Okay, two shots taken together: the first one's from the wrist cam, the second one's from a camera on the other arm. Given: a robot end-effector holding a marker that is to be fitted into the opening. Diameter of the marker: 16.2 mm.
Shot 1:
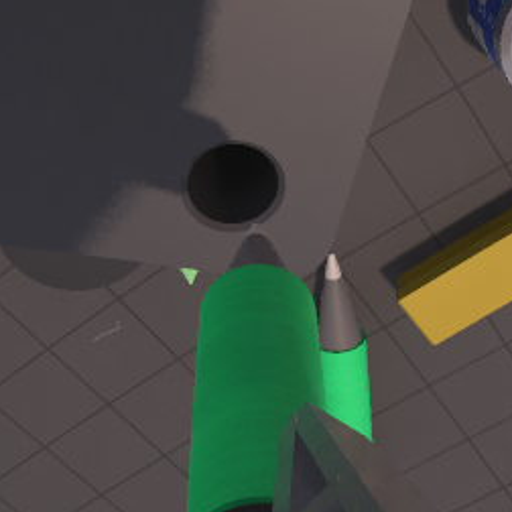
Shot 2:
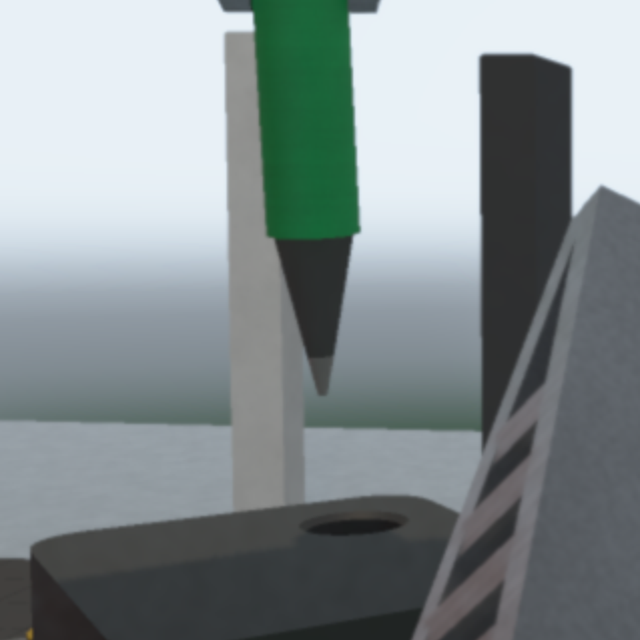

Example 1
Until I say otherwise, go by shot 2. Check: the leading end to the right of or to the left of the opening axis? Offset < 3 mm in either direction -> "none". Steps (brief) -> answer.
Leading end at [322, 395], opening at [354, 522]
Gap along the axis ≈ 23.9 mm
Pushed straight in, it lands at [324, 524]
Its miss has a component of 29.8 px to the left
Scale that way ≈ 5.7 px/mm
Offset = 29.8 / 5.7 = 5.2 mm
Answer: left
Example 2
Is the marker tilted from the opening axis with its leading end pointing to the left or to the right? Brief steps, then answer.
Leading end at [322, 395]
50 mm back along its center line: [307, 120]
If it were straight, that would be at [318, 120]
The difference has a component of 10.6 px to the left
At about 5.89 px/mm, that's 10.6 / 5.89 = 1.8 mm
Its rear end leans asin(1.8 / 50) = 2° that way, so its leading end points to the right
Answer: right
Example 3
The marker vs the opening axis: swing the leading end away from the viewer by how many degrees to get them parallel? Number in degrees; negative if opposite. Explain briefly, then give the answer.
If it were straight, the marker would be seen about 82° from end-on
It's seen about 78° from end-on
Its rear end leans 82 - 78 = 4° toward the viewer, so its leading end points away from the viewer
Answer: -4
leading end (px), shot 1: [256, 227]
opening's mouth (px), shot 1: [233, 187]
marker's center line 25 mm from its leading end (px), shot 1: [257, 299]
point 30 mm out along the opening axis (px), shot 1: [238, 268]
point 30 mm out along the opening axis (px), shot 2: [352, 361]
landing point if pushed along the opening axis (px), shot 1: [250, 167]
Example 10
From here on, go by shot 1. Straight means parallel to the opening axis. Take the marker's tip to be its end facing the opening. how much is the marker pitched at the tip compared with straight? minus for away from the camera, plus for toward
-4°
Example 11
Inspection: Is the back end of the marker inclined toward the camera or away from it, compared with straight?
The back end is inclined 4° toward the camera.
